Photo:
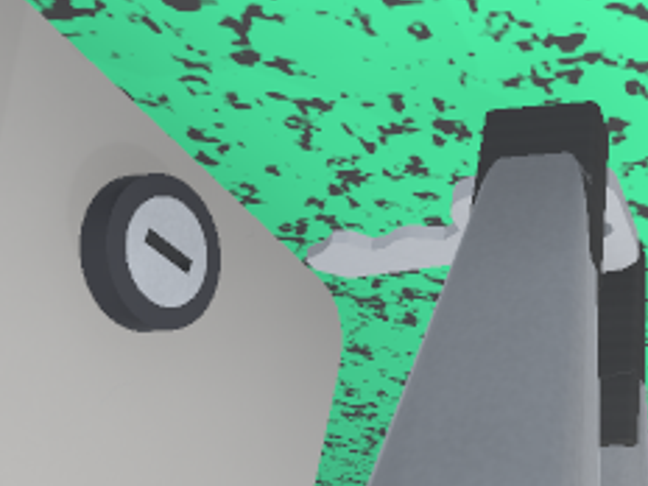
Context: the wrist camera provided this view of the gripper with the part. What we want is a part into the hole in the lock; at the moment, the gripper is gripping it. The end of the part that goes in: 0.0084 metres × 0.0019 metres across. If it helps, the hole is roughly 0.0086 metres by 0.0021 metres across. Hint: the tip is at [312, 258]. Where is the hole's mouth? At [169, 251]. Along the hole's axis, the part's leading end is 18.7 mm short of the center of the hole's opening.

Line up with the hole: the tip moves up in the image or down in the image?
up
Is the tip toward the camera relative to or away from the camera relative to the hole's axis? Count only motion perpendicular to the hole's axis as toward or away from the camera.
away
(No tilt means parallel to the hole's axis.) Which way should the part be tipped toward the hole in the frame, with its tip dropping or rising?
rising
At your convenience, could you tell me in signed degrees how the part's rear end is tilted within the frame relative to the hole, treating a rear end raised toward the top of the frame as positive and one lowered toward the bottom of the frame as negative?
+3°
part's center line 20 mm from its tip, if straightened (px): [462, 247]
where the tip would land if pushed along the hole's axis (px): [177, 268]
